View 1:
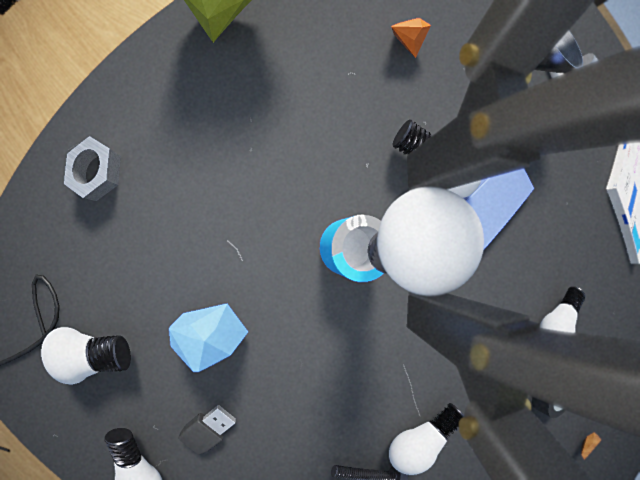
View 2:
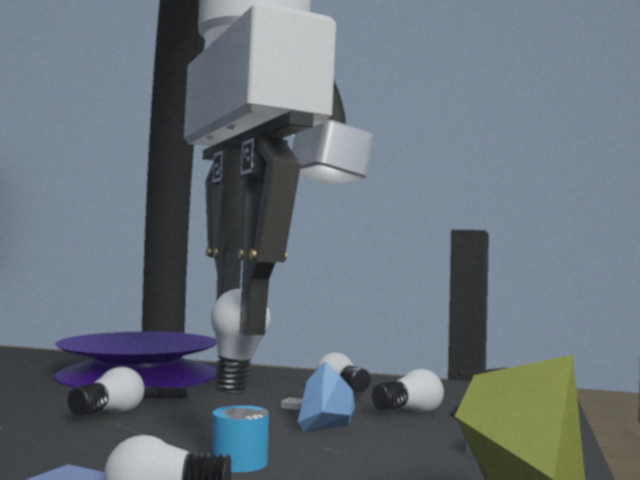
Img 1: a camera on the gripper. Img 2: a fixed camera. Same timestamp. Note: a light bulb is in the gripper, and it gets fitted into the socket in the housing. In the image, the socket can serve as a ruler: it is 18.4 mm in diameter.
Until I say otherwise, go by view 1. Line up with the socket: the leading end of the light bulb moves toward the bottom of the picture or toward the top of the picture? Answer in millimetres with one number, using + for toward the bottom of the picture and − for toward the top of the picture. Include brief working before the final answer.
Leading end at (388, 251), socket at (364, 248)
Gap along the axis ≈ 11.5 mm
Pushed straight in, it lands at (376, 250)
Its miss has a component of 1.1 px toward the bottom of the picture
Scale that way ≈ 2.47 px/mm
Offset = 1.1 / 2.47 = 0.4 mm
Answer: -0.4
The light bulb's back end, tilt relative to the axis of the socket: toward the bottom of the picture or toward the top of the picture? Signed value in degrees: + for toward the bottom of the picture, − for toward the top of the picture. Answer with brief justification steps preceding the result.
Leading end at (388, 251)
30 mm back along its center line: (422, 243)
If it were straight, that would be at (430, 254)
The difference has a component of 10.7 px toward the top of the picture
At about 3.57 px/mm, that's 10.7 / 3.57 = 3.0 mm
Its back end leans asin(3.0 / 30) = 6° that way, so its leading end points toward the bottom of the picture
Answer: -6
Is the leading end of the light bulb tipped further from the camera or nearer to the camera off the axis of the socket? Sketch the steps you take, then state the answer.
Leading end at (388, 251)
30 mm back along its center line: (422, 243)
If it were straight, that would be at (430, 254)
The difference has a component of 8.6 px nearer to the camera
At about 2.99 px/mm, that's 8.6 / 2.99 = 2.9 mm
Its back end leans asin(2.9 / 30) = 6° that way, so its leading end points further from the camera
Answer: further
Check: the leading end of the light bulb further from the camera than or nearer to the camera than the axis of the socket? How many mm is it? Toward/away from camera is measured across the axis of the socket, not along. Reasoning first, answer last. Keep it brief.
View 1: leading end at (388, 251), socket at (364, 248)
View 2: leading end at (230, 389), socket at (240, 412)
Let g be the gap along the axis, d the offset away from view 1's camera, and s the offset downward in view 1
s ≈ 0.5 mm
In view 1 it looks 9.1 mm out along the axis: 0.33 g + 0.94 d - 0.01 s = 9.1
In view 2 it looks 11.0 mm out along the axis: 0.97 g - 0.06 d + 0.23 s = 11.0
Solving: g = 11.6 mm, d = 5.6 mm
Answer: 5.6 mm further
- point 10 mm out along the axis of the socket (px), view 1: (373, 249)
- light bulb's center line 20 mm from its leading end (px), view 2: (236, 348)
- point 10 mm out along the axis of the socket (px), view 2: (241, 391)
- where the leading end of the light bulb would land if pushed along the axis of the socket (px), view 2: (229, 412)
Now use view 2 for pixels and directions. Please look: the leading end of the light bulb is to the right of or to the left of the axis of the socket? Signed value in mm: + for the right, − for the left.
-5.5
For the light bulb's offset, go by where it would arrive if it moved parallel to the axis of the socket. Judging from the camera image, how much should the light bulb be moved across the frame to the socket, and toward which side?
5.5 mm toward the right
